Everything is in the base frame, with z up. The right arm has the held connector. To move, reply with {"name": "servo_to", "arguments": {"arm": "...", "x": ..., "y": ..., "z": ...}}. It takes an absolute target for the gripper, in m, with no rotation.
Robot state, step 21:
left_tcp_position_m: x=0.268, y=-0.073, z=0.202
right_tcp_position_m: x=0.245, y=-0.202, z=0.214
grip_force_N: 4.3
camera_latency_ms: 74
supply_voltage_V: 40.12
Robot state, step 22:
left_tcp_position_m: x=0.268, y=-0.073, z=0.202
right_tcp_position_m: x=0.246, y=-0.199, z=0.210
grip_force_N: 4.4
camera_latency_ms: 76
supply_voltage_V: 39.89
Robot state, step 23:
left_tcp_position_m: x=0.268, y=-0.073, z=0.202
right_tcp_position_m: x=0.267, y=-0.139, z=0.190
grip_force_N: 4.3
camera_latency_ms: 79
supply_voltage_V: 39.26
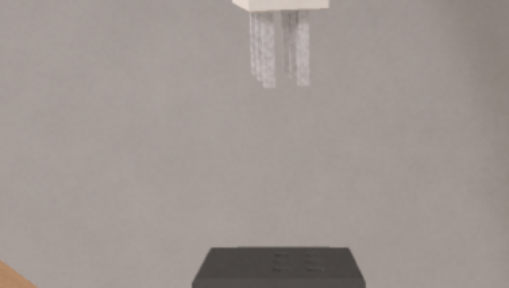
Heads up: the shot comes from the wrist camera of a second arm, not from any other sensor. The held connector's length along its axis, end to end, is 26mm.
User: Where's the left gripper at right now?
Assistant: x=0.268, y=-0.073, z=0.202
